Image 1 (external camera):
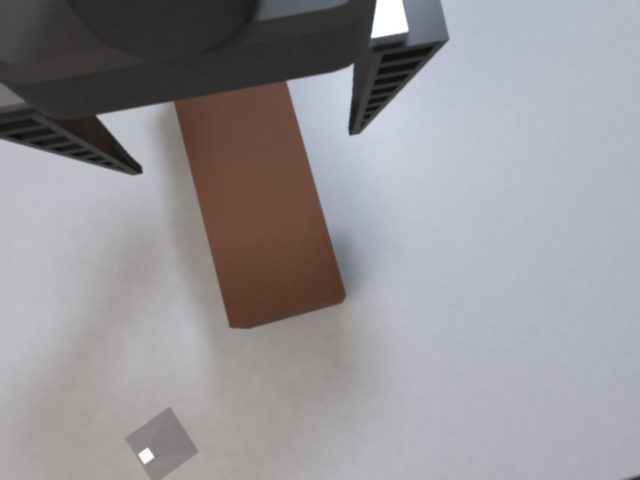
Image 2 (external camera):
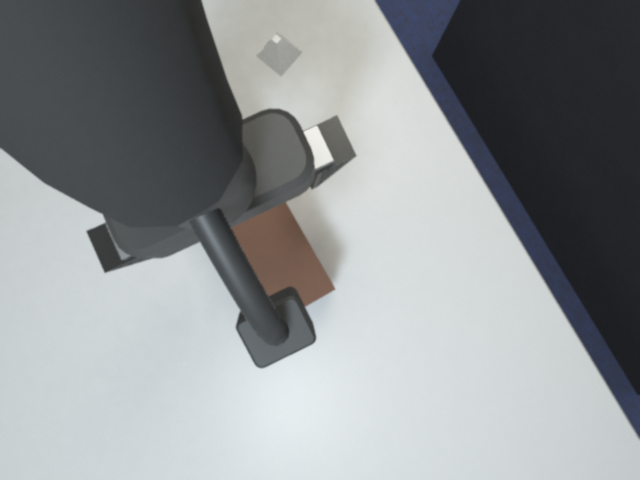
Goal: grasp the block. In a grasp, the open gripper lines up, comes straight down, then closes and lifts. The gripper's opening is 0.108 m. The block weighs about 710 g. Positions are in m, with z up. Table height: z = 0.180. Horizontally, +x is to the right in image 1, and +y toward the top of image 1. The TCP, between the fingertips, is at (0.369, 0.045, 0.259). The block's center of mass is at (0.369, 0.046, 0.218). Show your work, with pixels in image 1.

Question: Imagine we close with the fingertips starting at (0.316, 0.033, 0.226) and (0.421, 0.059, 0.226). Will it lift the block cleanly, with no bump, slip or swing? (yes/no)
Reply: Open fingertips: (160, 189) and (344, 143)
Their height above the table: 0.046 m
Way in: clear.
The fingers overlap it by 0.029 m from their tips.
Width at the pads: 0.060 m
Once gripped, the pads press on it head-on.
Weight: about 710 g
Center of mass: (254, 171), 0.001 m horizontally from the middle of where it's gripped
The pads can hold that.
Answer: yes
